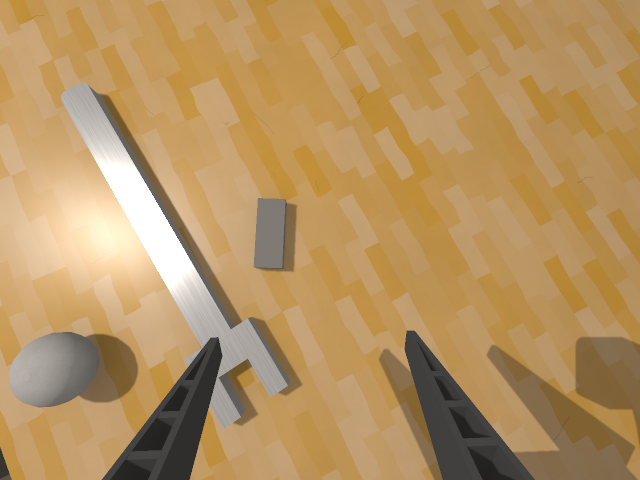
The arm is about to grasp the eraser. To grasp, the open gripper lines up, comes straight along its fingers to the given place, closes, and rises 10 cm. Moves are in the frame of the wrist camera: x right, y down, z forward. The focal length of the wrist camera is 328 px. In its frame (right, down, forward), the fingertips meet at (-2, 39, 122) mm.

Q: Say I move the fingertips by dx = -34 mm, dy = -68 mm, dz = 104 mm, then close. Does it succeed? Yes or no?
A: No

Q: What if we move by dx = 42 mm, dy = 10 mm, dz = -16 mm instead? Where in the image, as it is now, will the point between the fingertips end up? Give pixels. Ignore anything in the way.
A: (441, 388)

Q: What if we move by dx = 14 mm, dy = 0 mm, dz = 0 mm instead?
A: (350, 343)
